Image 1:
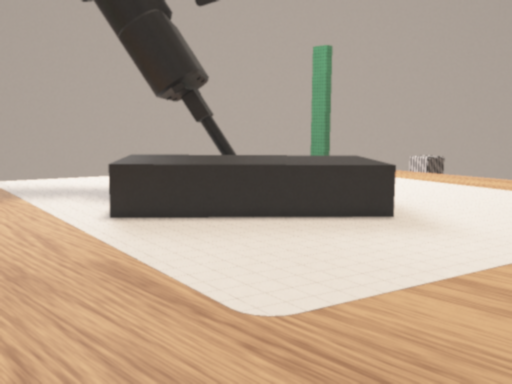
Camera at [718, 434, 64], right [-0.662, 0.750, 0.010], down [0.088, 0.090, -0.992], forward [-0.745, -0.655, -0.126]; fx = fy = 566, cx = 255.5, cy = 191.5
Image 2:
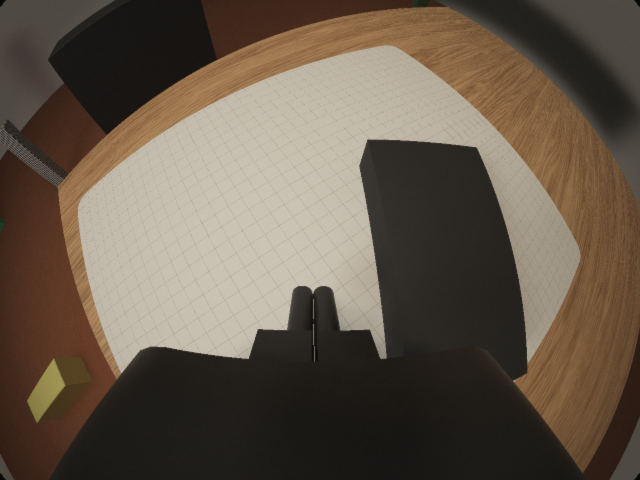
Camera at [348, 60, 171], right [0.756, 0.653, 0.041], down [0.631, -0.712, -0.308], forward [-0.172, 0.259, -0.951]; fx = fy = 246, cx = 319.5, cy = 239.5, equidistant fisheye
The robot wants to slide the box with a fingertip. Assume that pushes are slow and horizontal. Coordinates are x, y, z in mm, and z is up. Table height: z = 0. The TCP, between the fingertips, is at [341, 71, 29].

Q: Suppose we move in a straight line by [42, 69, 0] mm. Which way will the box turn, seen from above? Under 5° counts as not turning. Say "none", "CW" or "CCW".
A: CW
